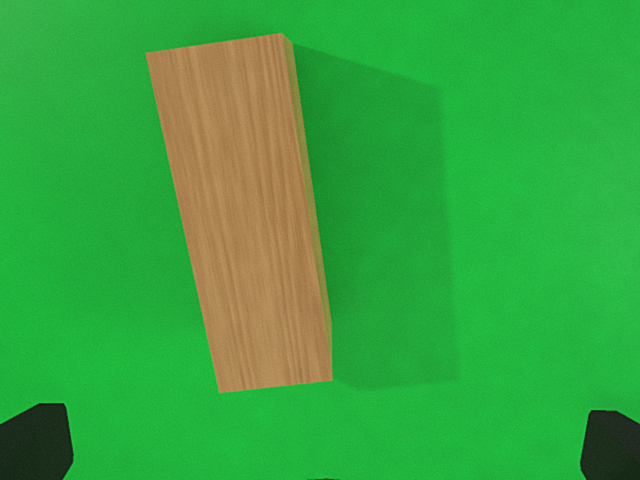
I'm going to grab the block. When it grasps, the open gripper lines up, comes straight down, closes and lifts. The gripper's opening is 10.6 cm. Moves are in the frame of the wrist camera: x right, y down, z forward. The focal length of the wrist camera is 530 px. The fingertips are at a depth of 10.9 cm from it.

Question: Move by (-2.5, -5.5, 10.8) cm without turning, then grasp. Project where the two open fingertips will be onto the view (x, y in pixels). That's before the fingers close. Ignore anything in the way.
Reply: (134, 202) and (392, 204)

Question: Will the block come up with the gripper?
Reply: Yes

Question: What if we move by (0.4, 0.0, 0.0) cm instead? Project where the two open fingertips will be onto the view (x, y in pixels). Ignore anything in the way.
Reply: (88, 431) and (602, 438)

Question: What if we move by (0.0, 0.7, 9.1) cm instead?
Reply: (183, 363) and (463, 367)

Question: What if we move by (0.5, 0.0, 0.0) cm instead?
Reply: (95, 431) and (610, 438)
